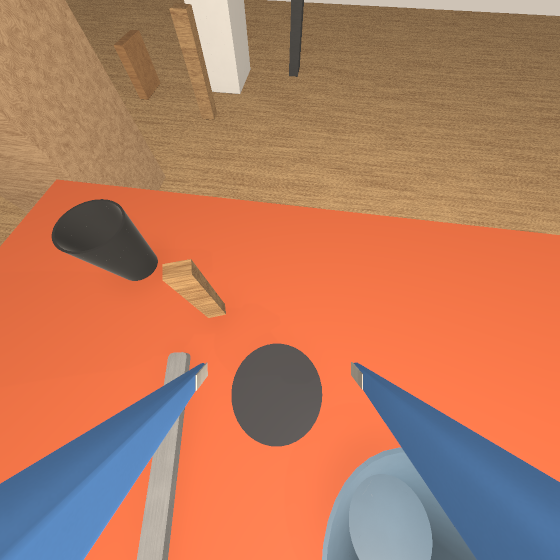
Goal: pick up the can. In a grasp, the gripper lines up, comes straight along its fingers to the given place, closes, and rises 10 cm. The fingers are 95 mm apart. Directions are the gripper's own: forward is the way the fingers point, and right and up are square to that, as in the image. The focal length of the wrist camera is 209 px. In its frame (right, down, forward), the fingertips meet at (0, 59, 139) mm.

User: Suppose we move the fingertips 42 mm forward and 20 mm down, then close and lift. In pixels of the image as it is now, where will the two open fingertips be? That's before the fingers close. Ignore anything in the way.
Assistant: (224, 371) and (334, 370)

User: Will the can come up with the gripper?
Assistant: Yes.
